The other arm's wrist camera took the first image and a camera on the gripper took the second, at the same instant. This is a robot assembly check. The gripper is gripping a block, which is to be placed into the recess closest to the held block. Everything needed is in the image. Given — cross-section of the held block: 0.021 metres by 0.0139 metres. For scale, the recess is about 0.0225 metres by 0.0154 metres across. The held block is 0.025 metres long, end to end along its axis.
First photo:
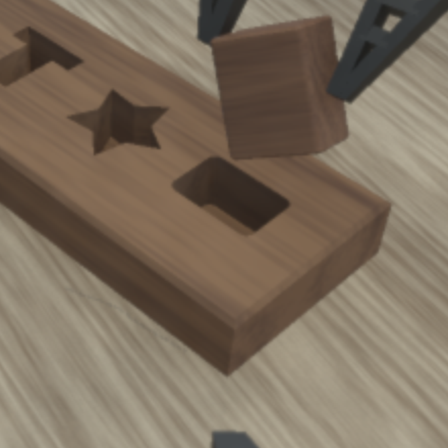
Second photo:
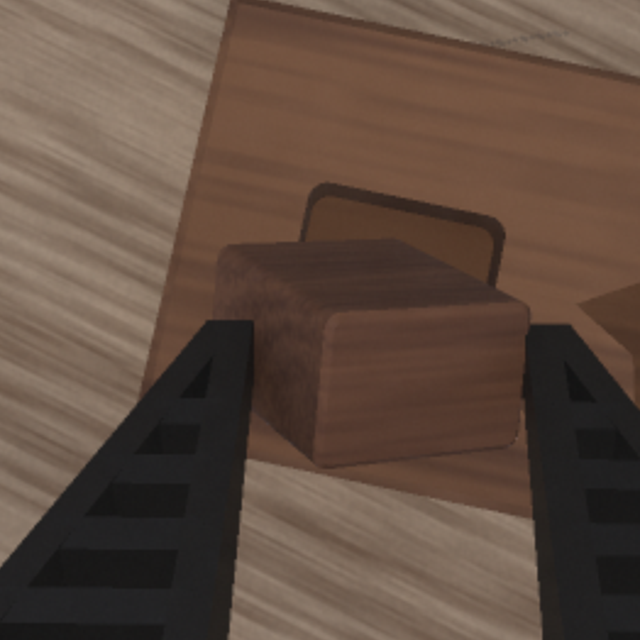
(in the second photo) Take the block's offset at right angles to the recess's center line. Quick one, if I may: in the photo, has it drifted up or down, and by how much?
Down, 4.8 mm
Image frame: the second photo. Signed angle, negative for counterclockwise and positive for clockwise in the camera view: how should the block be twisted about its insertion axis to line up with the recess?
11°
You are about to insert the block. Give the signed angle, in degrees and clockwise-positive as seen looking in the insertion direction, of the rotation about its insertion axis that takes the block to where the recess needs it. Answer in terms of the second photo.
+11°
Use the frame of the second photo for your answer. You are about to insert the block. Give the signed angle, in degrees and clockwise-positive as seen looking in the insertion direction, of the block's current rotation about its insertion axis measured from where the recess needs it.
-11°
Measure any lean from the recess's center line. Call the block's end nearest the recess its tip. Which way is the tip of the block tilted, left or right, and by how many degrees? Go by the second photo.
Left, 28 degrees
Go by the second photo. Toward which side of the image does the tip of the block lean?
Left
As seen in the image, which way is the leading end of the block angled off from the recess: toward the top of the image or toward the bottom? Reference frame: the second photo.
top
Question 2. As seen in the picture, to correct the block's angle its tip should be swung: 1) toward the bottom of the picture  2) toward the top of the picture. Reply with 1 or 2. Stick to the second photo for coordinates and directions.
1
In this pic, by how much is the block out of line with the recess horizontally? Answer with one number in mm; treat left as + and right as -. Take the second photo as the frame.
+9.5 mm
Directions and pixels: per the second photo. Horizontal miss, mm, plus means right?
-9.5 mm
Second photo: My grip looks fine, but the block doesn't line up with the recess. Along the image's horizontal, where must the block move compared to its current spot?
To the right of it.
